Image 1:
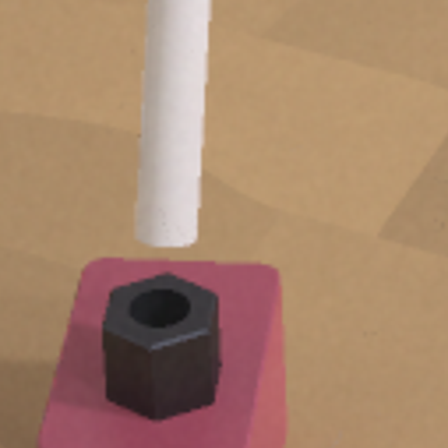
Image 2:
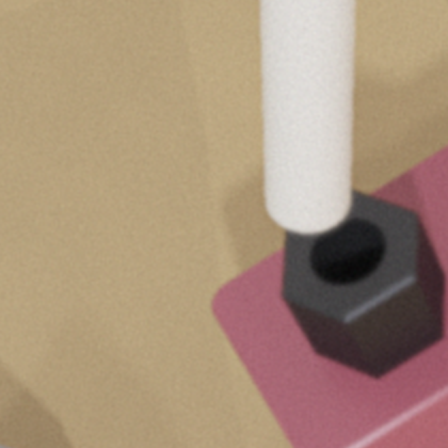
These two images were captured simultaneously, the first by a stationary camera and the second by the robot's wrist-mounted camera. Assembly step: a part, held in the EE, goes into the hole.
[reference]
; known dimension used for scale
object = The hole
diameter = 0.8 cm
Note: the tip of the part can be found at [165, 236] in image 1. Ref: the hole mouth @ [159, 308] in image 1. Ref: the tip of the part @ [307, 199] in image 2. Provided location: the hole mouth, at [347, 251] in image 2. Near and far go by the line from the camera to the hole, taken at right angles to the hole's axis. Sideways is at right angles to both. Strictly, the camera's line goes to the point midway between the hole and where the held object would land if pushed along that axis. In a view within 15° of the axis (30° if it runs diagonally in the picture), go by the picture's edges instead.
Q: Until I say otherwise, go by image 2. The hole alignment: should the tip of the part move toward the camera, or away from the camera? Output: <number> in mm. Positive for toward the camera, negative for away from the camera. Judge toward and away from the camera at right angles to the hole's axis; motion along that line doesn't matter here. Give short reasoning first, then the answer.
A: Image 2: tip at [307, 199], hole at [347, 251]
Image 1: tip at [165, 236], hole at [159, 308]
Let g be the gap along the axis, d the offset away from image 2's camera, and s the offset to the right in image 2
s ≈ -1.1 mm
In image 2 it looks 6.1 mm out along the axis: 0.61 g + 0.79 d = 6.1
In image 1 it looks 1.3 mm across the axis (right is positive): -0.96 d + 0.27 s = 1.3
Solving: g = 12.2 mm, d = -1.7 mm
Answer: -1.7

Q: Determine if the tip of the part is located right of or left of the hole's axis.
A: left

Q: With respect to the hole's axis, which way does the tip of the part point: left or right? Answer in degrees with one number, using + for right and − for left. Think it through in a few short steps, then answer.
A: Tip at [307, 199]
20 mm back along its center line: [307, 45]
If it were straight, that would be at [237, 67]
The difference has a component of 72.6 px right
At about 11.74 px/mm, that's 72.6 / 11.74 = 6.2 mm
Its upper end leans asin(6.2 / 20) = 18° that way, so its tip points left
Answer: -18
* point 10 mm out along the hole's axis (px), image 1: [155, 244]
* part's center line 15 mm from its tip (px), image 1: [172, 122]
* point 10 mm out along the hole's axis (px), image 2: [318, 195]
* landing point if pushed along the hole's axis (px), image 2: [344, 268]
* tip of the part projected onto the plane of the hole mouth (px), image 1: [170, 314]

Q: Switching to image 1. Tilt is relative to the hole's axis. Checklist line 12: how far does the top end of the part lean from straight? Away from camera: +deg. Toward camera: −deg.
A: 17°
